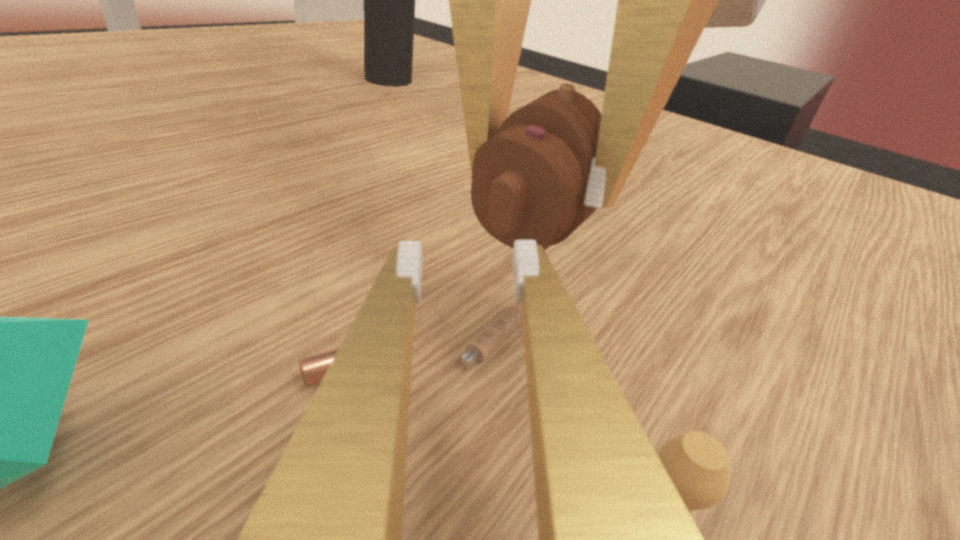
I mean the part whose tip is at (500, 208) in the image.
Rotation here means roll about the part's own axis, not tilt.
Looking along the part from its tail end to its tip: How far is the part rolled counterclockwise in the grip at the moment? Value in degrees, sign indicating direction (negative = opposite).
14
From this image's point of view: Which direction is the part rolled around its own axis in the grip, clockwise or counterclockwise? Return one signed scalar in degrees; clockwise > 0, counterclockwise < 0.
14
